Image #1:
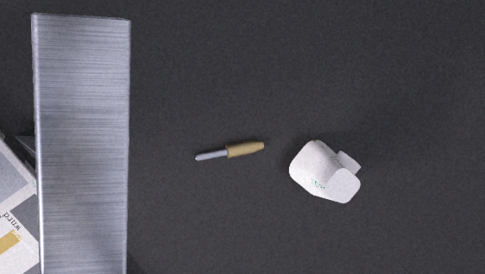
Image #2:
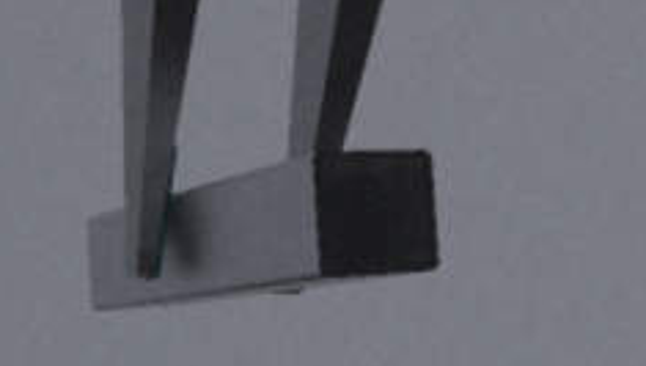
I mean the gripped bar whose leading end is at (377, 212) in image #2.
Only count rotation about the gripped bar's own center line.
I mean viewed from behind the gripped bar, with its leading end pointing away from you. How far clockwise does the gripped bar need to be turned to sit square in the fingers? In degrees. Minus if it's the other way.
-10
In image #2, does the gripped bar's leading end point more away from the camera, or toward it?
toward
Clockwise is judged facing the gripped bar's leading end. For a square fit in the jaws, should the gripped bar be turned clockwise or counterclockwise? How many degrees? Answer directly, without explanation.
10 degrees clockwise
